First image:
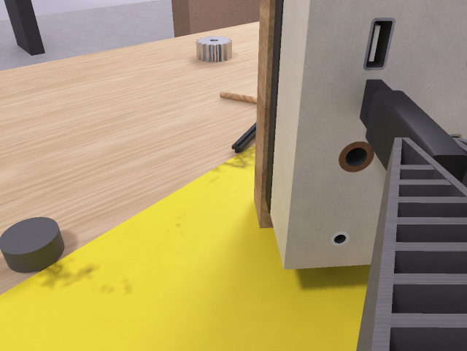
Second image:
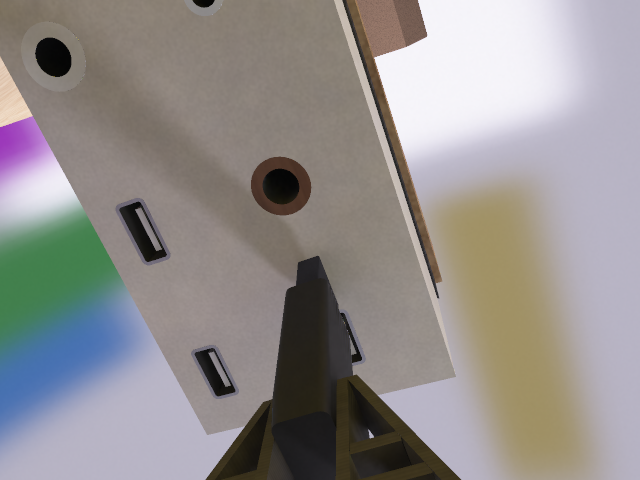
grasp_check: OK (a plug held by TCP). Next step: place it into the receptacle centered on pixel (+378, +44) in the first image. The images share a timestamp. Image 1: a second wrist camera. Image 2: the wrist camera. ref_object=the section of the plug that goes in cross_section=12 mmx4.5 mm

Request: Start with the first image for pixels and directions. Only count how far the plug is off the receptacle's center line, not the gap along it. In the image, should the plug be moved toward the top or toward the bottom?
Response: Top
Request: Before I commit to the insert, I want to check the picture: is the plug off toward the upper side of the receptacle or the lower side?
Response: It's off toward the lower side in the picture.
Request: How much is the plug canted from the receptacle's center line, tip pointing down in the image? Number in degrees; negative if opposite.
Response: 2
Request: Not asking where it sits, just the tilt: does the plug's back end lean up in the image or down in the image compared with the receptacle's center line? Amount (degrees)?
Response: Up, 2 degrees
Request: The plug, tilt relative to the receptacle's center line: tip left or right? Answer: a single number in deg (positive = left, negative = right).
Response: -5
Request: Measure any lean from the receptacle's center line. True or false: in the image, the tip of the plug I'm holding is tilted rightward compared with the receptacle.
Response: True
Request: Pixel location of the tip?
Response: [370, 99]
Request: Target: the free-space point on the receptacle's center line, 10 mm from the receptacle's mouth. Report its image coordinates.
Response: [394, 55]
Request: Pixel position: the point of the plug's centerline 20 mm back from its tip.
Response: [393, 128]
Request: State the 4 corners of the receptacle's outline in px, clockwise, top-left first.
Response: [374, 20], [392, 20], [382, 67], [365, 67]
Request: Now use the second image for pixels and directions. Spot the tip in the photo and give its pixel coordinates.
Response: [318, 283]
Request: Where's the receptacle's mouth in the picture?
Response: [342, 339]
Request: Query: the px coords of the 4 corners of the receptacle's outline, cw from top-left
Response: [321, 318], [344, 311], [363, 360], [340, 365]
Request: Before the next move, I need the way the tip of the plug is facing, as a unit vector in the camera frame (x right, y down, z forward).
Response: [0.00, -0.38, 0.92]
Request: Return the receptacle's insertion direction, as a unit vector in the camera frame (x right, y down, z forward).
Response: [0.09, -0.38, 0.92]
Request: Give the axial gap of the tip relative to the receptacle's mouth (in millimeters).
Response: 2.1 mm
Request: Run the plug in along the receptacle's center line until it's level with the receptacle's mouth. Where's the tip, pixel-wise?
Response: [319, 279]
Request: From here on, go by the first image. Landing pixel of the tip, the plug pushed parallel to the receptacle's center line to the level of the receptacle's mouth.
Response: [367, 96]
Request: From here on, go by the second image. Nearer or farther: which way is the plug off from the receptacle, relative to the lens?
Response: Nearer
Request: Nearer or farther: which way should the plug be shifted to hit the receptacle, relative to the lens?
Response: Farther
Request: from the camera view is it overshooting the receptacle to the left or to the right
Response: to the left
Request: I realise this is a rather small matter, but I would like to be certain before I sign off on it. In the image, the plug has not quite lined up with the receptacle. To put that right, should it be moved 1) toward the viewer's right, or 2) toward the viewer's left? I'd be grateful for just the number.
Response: 1
